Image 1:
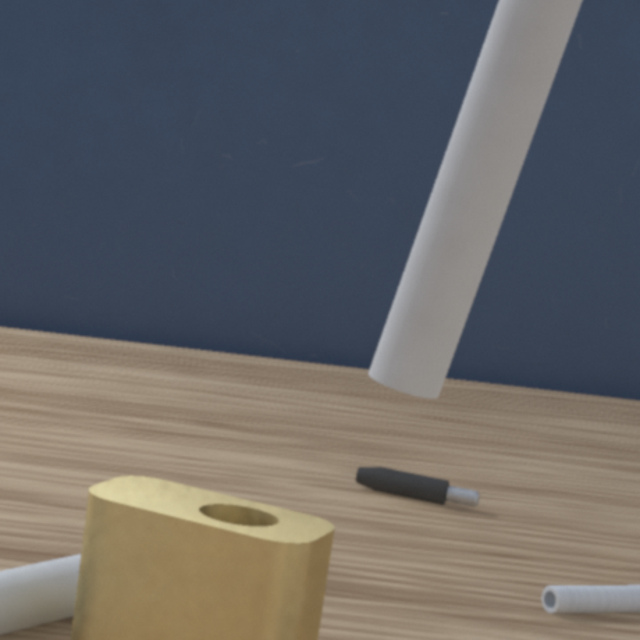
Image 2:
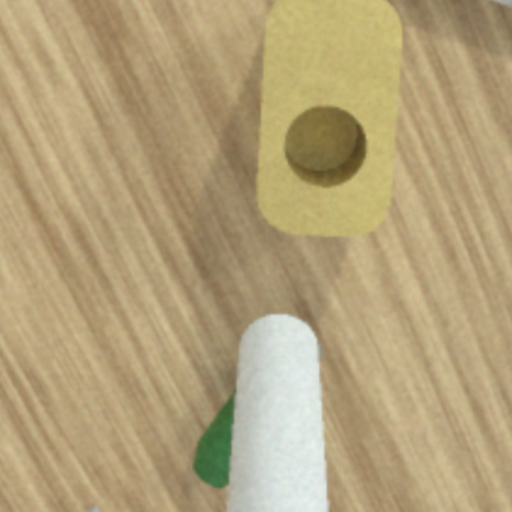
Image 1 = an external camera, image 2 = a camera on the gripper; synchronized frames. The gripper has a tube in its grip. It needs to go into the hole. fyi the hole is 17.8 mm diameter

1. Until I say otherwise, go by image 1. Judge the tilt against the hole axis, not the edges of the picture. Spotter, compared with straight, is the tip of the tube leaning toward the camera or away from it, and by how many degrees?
Away from the camera, 3.2°
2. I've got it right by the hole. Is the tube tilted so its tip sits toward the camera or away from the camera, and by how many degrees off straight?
Tip away from the camera, 3.2°
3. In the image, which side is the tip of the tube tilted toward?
Left
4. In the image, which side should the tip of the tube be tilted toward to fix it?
Right
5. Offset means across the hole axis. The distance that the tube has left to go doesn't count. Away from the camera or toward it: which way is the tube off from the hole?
toward
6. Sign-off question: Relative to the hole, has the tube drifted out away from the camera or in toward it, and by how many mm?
In toward the camera, 18.4 mm
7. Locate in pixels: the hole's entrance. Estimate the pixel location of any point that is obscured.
x=238, y=515
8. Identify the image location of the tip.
x=403, y=384
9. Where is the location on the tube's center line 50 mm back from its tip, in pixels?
x=487, y=149
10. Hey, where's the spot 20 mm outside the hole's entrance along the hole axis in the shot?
x=251, y=427
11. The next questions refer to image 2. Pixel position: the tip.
x=278, y=349
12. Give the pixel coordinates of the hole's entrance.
x=325, y=146
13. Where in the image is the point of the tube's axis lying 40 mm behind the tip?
x=277, y=475
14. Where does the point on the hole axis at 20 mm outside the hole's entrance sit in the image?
x=330, y=157
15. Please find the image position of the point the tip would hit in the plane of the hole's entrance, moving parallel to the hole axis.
x=278, y=297
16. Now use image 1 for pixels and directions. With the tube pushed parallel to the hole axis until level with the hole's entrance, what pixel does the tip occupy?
x=376, y=559
